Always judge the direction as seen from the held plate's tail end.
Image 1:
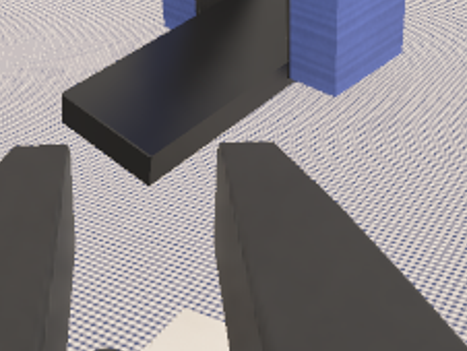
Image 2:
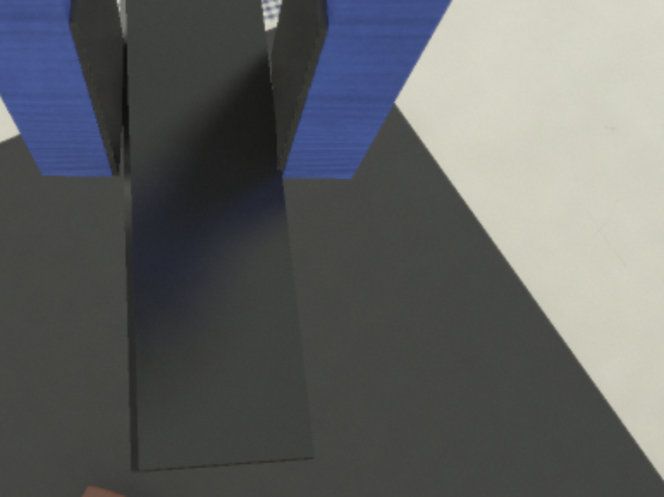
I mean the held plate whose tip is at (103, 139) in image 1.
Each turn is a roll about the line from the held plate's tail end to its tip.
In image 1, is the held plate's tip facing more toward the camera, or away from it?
toward
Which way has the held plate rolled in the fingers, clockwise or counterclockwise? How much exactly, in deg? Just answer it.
12 degrees counterclockwise
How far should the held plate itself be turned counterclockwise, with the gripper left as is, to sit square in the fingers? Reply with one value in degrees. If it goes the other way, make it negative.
-12
